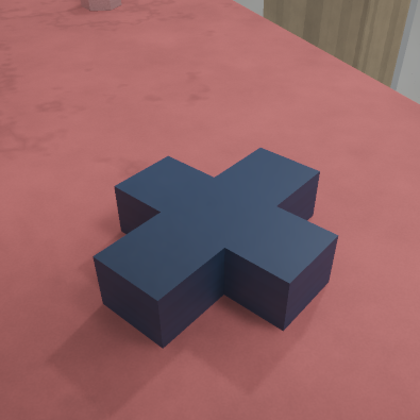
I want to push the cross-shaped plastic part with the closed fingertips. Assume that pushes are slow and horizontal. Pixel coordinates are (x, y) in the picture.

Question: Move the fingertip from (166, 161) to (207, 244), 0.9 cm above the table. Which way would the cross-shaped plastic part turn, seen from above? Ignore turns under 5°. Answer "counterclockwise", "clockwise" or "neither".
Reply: counterclockwise

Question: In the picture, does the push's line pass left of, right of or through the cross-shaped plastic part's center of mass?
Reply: Left of it

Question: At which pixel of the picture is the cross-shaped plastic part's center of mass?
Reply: (218, 233)

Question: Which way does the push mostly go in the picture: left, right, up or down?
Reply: down
